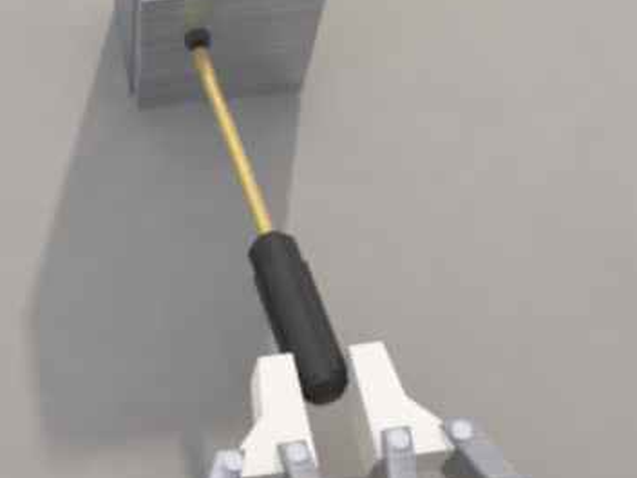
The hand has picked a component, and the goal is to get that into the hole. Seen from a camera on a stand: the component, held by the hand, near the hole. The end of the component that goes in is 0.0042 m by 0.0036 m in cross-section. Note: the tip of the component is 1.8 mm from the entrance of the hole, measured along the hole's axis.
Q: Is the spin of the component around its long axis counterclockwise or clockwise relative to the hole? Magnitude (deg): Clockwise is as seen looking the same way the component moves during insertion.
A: Hard to tell from this view: somewhere between 15° clockwise and 35° counterclockwise. A closer look or another angle would help.
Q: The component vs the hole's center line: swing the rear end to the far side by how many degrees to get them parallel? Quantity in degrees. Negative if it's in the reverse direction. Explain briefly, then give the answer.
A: If it were straight, the component would be seen about 54° from end-on
It's seen about 57° from end-on
Its rear end leans 57 - 54 = 3° to the far side, so its tip points to the near side
Answer: -3
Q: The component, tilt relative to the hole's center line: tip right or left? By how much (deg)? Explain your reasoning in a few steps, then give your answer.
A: Tip at (198, 50)
50 mm back along its center line: (252, 195)
If it were straight, that would be at (231, 197)
The difference has a component of 20.5 px right
At about 3.72 px/mm, that's 20.5 / 3.72 = 5.5 mm
Its rear end leans asin(5.5 / 50) = 6° that way, so its tip points left
Answer: 6° left
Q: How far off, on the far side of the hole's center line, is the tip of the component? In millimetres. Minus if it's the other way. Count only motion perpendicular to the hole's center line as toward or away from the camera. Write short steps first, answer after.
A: Tip at (198, 50), hole at (198, 43)
Gap along the axis ≈ 1.8 mm
Pushed straight in, it lands at (197, 45)
Its miss has a component of 1.7 px to the far side
Scale that way ≈ 2.03 px/mm
Offset = 1.7 / 2.03 = 0.8 mm
Answer: +0.8
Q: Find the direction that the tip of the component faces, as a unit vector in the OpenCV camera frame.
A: [-0.25, -0.84, 0.48]
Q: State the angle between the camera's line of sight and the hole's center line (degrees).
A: 54
